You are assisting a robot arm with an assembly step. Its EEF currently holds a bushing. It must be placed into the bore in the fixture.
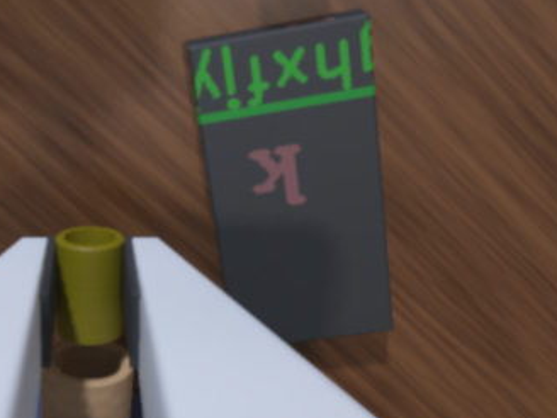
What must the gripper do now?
Swing the bushing's rear end 3 degrees right and 4 degrees towards the camera, pivoting on its leading end. Then guide it straight in.
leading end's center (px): [89, 329]
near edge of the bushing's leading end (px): [88, 344]
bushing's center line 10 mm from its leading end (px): [89, 282]
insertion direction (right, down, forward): [-0.05, 0.93, 0.36]
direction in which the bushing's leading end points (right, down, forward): [0.00, 0.96, 0.30]

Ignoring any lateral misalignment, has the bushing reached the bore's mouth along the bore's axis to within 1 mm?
no
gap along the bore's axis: 6.7 mm
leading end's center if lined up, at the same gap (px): [89, 329]
